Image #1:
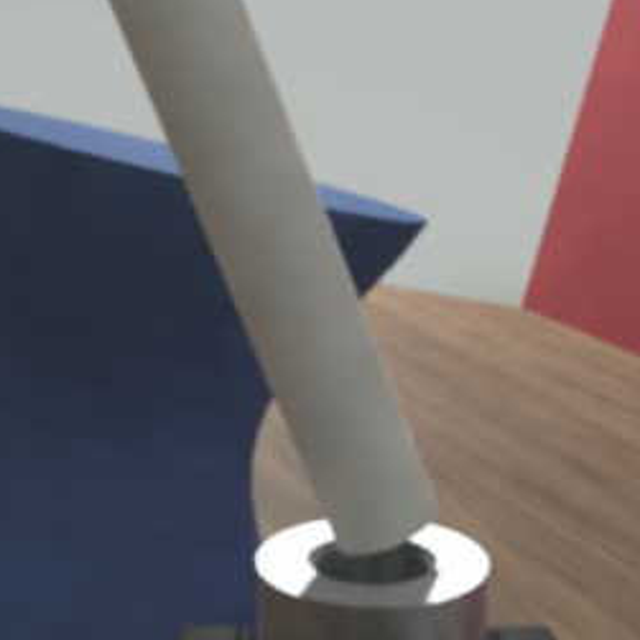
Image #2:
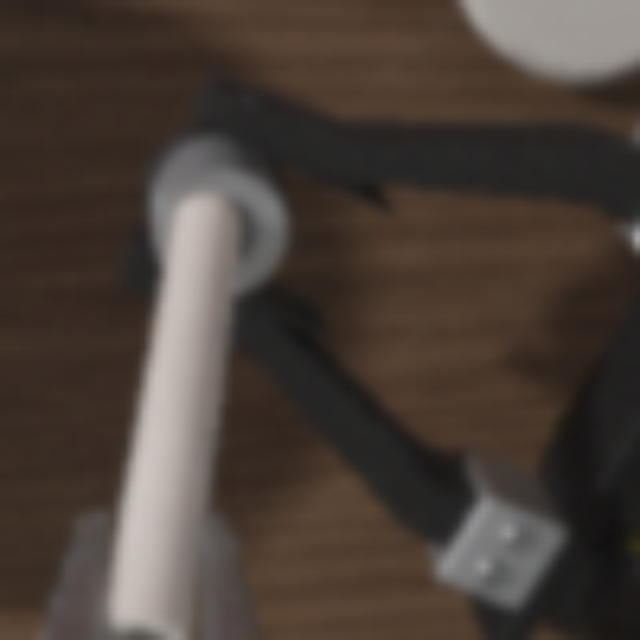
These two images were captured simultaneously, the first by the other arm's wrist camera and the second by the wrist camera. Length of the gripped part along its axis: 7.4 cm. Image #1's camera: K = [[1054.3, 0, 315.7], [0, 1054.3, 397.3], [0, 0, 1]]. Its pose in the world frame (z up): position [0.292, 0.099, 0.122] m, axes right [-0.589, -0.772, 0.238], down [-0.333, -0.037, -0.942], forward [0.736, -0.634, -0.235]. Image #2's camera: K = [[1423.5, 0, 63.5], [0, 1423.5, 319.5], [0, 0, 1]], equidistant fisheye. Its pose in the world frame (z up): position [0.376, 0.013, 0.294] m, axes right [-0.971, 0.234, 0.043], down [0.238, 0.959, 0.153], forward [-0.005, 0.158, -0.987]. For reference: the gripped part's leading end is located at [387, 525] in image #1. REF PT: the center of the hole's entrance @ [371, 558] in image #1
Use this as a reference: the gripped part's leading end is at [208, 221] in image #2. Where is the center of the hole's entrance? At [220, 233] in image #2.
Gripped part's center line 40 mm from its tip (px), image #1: [203, 67]
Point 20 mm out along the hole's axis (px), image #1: [374, 319]
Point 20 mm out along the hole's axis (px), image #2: [226, 279]
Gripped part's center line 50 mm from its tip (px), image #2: [169, 480]
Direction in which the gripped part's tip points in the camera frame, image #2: [0.16, -0.66, 0.73]
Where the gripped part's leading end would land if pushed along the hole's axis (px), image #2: [207, 217]
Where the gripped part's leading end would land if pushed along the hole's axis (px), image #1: [386, 546]
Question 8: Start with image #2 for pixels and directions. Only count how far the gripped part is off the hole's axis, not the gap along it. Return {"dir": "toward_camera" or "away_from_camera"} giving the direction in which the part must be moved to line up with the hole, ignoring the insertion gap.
{"dir": "away_from_camera"}
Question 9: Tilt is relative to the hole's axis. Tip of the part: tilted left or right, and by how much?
Right by 9°
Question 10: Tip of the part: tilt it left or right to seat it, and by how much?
Left by 9°
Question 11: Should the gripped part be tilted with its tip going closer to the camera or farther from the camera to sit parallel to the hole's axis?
Farther
